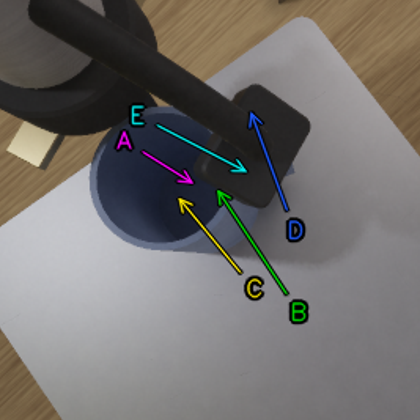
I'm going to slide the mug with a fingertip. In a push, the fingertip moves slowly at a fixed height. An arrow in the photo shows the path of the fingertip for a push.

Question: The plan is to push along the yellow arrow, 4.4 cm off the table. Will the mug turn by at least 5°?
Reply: Yes
